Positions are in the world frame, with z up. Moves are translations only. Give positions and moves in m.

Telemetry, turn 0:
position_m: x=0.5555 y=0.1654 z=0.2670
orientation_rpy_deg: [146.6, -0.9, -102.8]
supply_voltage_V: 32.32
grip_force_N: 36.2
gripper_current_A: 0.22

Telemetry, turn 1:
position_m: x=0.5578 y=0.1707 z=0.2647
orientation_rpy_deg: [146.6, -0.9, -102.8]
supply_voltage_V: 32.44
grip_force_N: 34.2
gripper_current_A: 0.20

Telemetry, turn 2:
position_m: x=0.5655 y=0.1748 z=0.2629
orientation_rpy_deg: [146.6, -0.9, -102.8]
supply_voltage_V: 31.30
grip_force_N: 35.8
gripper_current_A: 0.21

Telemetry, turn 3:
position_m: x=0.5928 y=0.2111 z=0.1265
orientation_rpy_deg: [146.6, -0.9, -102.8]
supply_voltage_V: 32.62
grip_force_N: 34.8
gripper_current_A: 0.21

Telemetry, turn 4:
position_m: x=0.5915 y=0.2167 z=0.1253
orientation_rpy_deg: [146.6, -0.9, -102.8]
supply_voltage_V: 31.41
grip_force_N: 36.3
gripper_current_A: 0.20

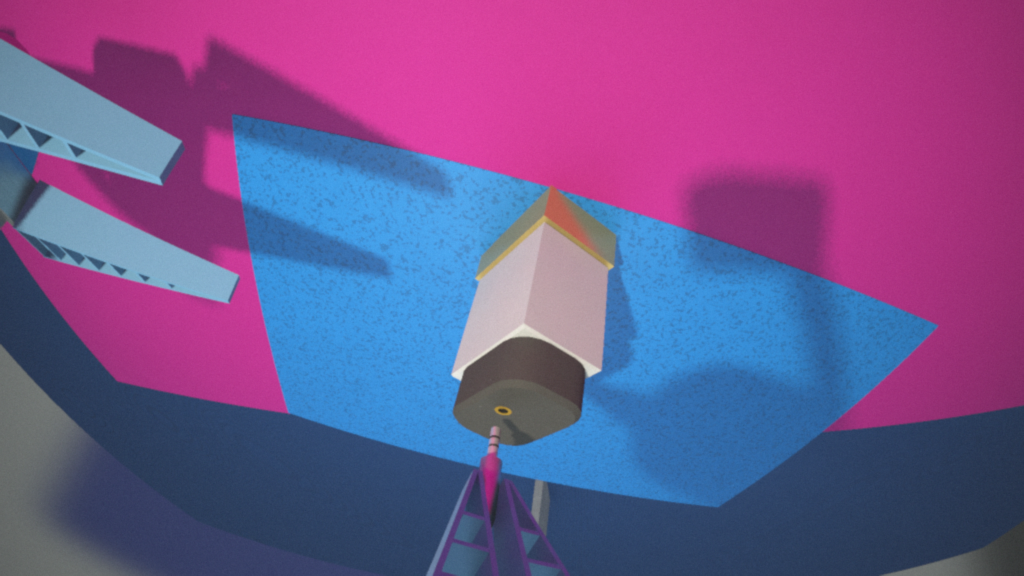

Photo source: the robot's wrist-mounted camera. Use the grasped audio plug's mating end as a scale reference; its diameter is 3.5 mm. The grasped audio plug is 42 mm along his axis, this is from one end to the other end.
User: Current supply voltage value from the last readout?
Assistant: 31.41 V
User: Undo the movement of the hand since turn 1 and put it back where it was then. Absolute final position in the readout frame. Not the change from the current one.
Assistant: x=0.5578 y=0.1707 z=0.2647
